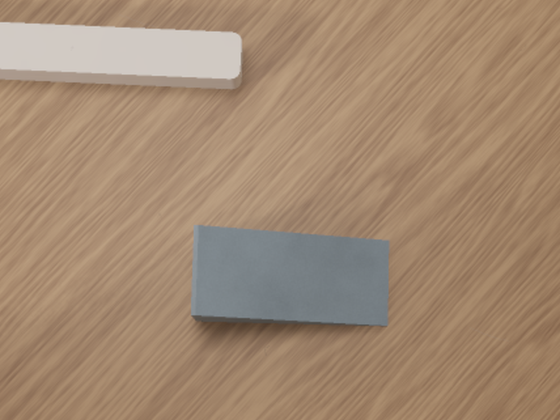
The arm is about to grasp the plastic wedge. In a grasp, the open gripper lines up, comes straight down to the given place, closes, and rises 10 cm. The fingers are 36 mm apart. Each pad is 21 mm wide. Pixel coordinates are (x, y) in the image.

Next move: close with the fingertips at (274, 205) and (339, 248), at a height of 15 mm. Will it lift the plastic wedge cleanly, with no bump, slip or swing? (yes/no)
no
